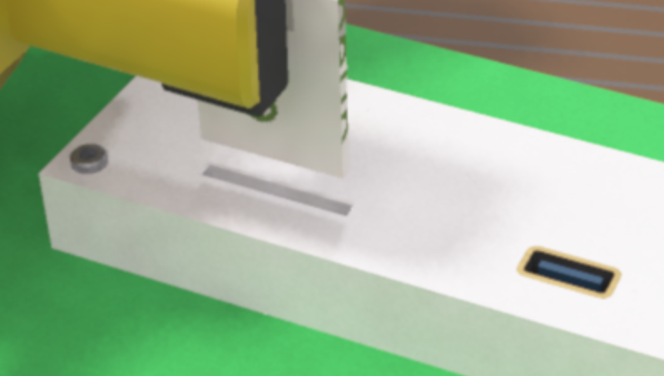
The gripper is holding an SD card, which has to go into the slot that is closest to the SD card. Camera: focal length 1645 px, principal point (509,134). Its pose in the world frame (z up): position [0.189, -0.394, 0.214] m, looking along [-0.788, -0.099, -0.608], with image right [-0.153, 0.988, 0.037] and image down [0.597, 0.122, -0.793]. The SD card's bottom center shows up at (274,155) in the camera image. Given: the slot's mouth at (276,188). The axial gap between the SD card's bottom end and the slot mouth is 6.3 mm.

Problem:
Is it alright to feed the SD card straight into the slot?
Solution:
Yes. It's lined up and straight, so slide it straight in.
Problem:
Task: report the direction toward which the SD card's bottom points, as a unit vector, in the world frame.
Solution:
[0.00, 0.00, -1.00]
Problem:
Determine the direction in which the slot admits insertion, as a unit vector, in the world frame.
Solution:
[0.00, 0.00, -1.00]
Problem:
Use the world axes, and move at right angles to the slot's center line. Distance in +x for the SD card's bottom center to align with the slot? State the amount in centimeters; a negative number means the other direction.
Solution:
0.01
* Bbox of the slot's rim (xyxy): [201, 162, 353, 214]
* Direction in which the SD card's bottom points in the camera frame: [-0.04, 0.79, 0.61]
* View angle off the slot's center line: 51°
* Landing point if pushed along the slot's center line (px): (276,187)
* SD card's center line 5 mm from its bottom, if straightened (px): (273,129)
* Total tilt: 0°
